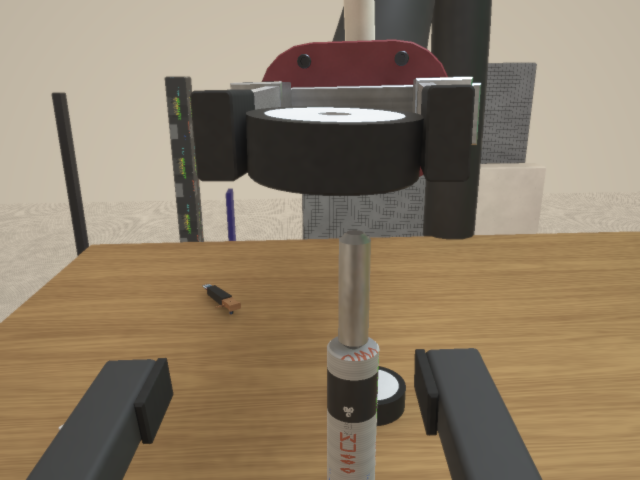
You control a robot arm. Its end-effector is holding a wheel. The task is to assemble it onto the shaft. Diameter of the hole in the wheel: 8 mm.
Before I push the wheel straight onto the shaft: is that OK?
Not yet. Move the wheel 5 mm right and 6 mm toward the camera. Then guide it straight on.
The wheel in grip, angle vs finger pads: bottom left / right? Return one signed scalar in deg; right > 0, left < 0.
-3
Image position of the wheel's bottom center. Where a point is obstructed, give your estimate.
[333, 175]
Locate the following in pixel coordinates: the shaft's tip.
[355, 232]
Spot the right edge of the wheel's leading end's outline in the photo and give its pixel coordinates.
[418, 178]
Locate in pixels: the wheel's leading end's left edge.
[249, 173]
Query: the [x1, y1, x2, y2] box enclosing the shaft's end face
[346, 230, 363, 235]
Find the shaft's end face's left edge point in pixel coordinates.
[346, 232]
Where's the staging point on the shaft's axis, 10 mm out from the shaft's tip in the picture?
[355, 191]
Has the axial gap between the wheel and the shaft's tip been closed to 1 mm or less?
no
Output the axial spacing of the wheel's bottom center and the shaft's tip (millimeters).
13 mm
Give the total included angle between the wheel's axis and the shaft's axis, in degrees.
2°
